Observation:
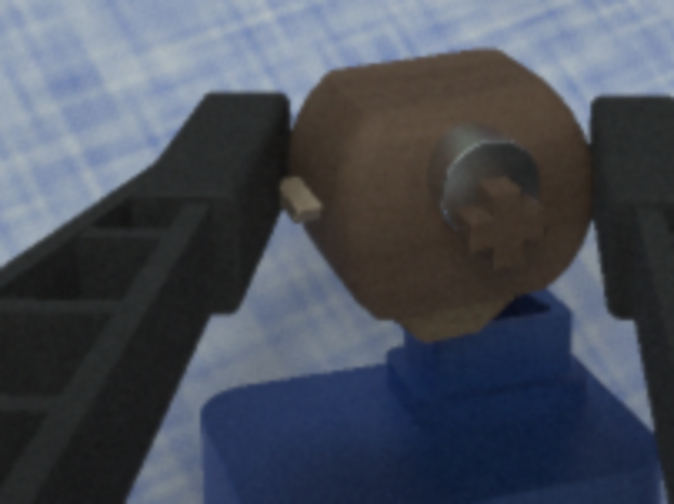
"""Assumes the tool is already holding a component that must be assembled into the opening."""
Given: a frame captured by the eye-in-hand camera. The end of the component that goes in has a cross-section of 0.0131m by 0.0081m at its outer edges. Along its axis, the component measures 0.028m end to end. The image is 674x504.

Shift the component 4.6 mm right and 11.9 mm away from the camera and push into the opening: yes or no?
No. Tilt the component's back end 2° right and 3° away from the camera, pivoting on its tip. Then make that move, and slide it straight in.

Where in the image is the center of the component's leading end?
[444, 329]

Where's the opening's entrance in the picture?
[486, 304]

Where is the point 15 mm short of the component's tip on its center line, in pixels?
[439, 197]

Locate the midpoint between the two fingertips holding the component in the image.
[440, 144]

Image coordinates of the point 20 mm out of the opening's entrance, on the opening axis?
[488, 136]

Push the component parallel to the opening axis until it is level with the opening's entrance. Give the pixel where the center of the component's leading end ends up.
[444, 349]
